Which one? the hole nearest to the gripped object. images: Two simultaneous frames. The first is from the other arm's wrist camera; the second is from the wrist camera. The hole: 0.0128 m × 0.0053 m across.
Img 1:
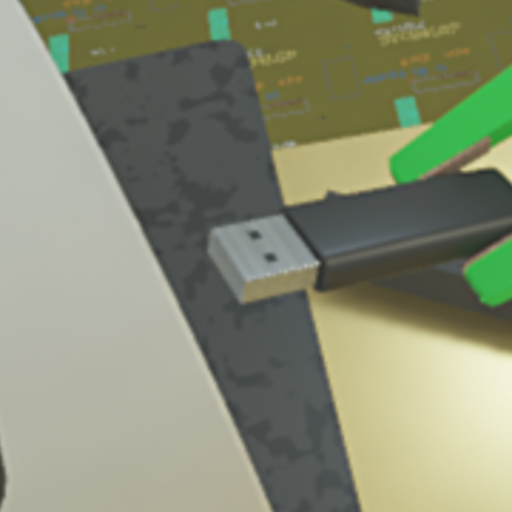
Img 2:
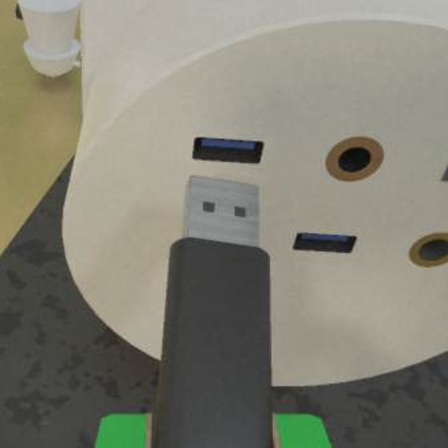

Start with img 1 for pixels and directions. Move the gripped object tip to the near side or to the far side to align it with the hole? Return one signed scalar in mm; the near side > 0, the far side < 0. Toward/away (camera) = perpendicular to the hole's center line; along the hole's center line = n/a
-0.5
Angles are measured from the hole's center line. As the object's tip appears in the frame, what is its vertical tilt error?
Tip tilted up
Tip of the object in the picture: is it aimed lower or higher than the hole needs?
higher
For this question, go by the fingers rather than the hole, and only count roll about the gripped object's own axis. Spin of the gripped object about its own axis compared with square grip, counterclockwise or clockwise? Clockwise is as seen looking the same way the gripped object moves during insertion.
Clockwise
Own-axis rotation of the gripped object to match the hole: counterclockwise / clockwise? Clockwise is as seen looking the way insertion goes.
Counterclockwise
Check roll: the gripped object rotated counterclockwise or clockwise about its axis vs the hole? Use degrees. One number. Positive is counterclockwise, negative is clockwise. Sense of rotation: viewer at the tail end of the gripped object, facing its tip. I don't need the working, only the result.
-7.4
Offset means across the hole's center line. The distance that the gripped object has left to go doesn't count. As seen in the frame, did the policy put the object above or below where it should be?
Below
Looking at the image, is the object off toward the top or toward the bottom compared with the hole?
It's off toward the bottom of the image.
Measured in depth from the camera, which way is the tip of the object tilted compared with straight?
Toward the camera
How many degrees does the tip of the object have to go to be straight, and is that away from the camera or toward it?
15.2°, away from the camera
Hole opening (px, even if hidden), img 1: (158, 286)
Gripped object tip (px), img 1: (225, 265)
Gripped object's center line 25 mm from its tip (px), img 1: (373, 233)
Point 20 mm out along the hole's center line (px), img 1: (283, 225)
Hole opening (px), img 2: (227, 150)
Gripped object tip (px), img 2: (221, 186)
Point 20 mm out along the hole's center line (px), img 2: (235, 227)
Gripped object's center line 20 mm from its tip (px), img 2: (218, 298)
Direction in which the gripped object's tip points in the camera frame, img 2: [0.07, -0.86, 0.50]
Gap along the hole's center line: 9.6 mm
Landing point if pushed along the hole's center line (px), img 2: (218, 152)
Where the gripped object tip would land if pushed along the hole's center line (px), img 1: (163, 295)
